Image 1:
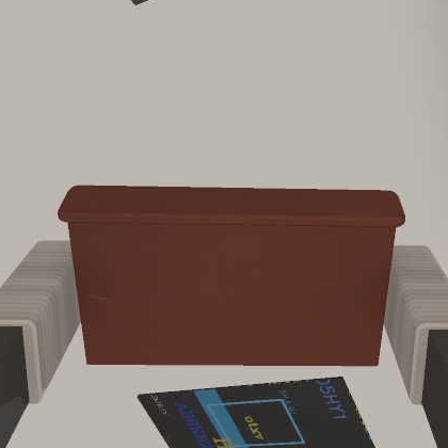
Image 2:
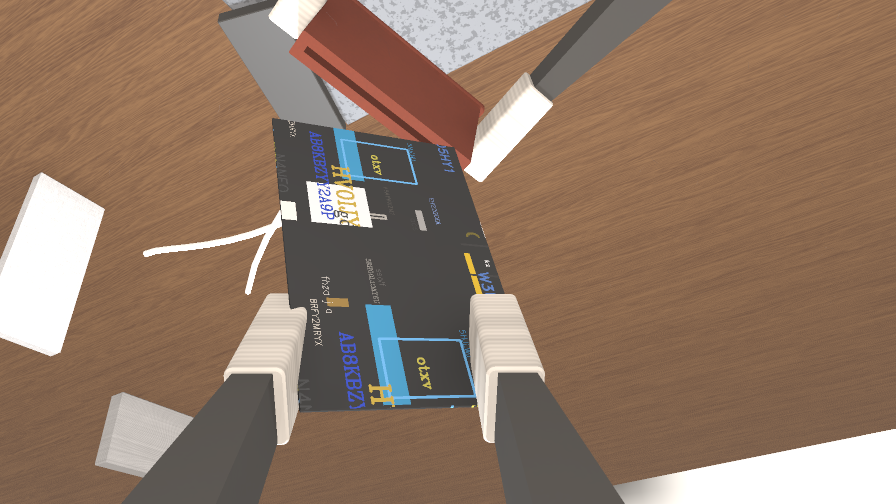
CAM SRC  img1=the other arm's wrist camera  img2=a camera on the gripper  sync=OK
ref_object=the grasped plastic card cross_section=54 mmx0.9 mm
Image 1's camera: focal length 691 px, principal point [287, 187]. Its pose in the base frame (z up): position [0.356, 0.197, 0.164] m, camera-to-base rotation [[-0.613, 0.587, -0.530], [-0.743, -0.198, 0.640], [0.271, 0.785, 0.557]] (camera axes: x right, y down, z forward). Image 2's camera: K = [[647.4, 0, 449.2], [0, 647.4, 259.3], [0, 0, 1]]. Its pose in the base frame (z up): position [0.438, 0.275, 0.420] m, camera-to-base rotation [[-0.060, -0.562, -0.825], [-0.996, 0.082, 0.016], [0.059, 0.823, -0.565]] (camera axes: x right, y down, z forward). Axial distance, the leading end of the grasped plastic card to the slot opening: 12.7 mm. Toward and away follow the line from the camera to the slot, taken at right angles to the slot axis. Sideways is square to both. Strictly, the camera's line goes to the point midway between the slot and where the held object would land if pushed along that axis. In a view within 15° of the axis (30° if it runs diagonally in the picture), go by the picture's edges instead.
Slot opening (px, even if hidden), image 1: [234, 351]
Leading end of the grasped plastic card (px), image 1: [232, 386]
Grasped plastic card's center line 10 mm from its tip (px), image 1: [249, 417]
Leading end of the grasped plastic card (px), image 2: [368, 134]
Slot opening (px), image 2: [383, 109]
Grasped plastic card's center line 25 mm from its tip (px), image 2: [382, 196]
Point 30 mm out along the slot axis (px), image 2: [361, 160]
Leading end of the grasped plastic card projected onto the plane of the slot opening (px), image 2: [377, 113]
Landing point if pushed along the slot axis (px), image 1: [232, 343]
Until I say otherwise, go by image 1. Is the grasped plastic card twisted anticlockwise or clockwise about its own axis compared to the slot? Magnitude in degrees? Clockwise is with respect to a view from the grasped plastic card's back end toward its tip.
17 degrees anticlockwise
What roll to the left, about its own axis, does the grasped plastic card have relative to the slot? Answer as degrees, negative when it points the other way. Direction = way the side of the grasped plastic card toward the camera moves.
17
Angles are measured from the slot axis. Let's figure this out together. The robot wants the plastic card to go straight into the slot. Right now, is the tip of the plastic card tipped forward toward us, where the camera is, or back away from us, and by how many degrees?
Back away from us, 4 degrees.
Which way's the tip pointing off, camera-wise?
Away from the camera.
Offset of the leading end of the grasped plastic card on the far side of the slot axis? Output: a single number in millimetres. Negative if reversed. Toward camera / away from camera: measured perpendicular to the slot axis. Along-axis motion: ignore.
2.5
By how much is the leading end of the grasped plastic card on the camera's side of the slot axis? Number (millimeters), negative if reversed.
-2.5
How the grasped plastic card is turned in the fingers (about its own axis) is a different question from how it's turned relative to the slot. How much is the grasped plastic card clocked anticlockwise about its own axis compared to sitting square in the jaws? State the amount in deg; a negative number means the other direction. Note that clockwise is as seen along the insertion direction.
-20
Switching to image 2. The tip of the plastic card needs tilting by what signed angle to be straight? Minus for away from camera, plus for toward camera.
-3°
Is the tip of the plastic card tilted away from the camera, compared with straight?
No
